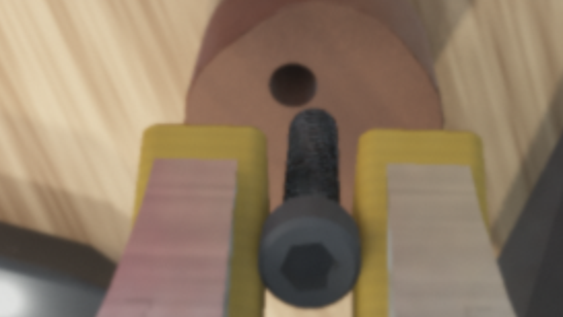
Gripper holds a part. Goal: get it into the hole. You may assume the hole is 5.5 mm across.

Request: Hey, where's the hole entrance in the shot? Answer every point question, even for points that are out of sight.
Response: [293, 85]
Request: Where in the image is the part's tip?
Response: [313, 130]
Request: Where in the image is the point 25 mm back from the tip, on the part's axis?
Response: [310, 244]
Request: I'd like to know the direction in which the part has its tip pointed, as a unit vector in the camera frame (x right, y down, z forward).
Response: [0.01, -0.35, 0.94]
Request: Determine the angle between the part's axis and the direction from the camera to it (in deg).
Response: 20.6 deg
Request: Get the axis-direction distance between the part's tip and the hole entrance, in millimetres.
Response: 14.9 mm
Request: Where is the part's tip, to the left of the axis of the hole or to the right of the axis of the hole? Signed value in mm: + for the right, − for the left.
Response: +2.4
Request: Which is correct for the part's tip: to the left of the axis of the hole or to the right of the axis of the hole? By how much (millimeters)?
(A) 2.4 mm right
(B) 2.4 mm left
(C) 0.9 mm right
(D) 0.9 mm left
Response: A
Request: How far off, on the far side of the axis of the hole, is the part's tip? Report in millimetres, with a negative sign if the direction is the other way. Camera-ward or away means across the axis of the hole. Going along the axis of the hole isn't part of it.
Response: -1.9
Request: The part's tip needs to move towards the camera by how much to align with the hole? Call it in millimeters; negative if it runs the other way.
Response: -1.9
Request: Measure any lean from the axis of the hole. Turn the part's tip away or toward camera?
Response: toward
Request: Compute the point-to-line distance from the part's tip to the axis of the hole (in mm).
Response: 3.1 mm
